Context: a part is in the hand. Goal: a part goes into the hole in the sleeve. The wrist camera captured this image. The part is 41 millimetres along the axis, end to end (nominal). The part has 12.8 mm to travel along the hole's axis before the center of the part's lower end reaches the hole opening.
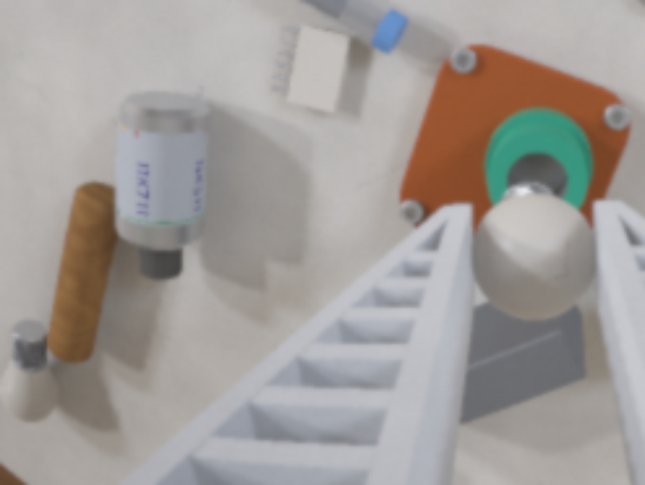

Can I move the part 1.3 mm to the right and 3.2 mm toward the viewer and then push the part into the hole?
No. Swing the part's back end 4° to the left, pivoting on its leading end. Then make that move, and guide it straight in.

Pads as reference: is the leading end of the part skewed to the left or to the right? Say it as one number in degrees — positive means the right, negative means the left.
-2
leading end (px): (528,210)
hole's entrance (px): (537,182)
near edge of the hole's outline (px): (540,152)
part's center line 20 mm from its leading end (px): (532,240)
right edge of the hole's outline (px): (568,185)
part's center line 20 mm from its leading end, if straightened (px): (525,241)
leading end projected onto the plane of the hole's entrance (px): (530,194)
